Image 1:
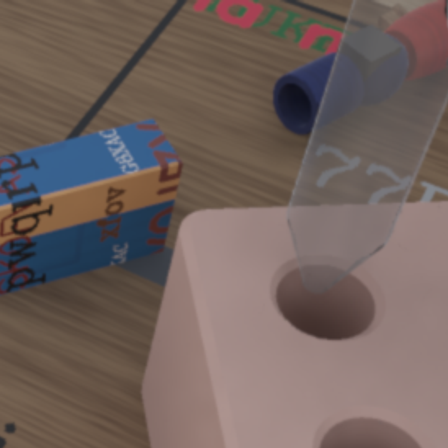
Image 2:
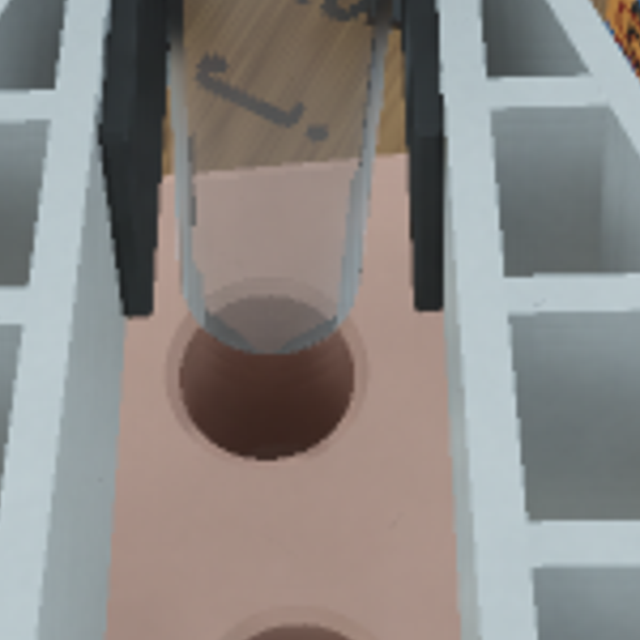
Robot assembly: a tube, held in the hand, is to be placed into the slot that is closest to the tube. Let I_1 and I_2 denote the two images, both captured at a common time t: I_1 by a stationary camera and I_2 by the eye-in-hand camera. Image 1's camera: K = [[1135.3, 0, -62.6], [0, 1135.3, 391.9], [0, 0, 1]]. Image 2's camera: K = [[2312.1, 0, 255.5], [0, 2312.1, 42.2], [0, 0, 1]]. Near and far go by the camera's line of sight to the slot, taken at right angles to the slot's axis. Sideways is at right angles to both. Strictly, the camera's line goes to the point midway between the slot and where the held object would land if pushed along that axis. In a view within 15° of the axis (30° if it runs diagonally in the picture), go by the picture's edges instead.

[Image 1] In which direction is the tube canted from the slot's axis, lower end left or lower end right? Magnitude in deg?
1° right
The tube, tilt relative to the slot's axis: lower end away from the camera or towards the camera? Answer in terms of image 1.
towards
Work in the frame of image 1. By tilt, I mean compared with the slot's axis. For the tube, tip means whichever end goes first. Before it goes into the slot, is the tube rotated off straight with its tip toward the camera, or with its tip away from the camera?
It's rotated with its tip toward the camera.
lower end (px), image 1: [315, 284]
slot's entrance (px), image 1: [327, 296]
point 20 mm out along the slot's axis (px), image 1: [362, 214]
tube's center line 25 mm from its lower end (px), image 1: [357, 171]
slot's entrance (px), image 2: [266, 371]
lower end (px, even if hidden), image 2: [267, 333]
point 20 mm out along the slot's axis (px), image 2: [258, 286]
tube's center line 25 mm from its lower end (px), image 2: [271, 219]
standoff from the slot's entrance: 3 mm
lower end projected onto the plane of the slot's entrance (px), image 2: [268, 344]
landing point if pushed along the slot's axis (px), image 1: [311, 295]
